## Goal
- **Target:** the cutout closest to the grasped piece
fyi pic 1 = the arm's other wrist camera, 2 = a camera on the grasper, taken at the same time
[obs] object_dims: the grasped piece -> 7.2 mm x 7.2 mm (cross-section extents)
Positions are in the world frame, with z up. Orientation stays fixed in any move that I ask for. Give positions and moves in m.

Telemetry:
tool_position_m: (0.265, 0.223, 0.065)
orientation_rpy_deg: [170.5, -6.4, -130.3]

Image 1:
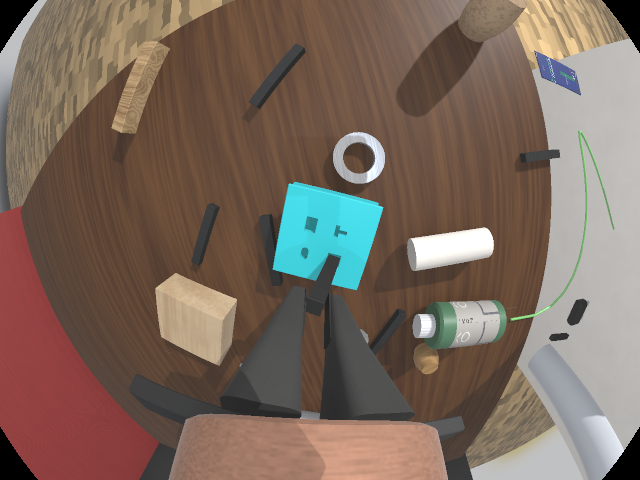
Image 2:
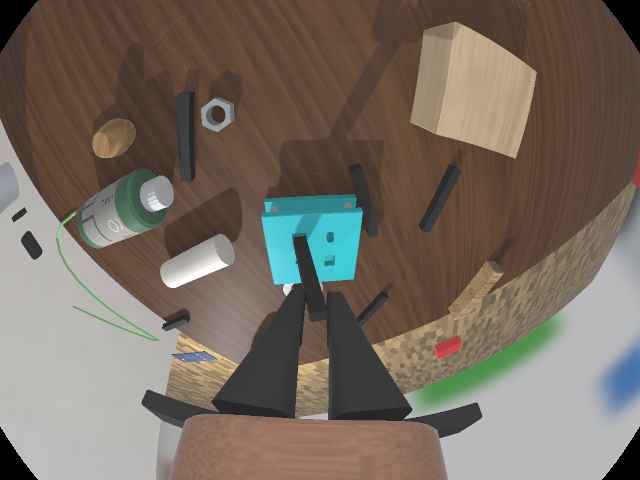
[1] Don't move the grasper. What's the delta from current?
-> (0.000, 0.000, 0.000)
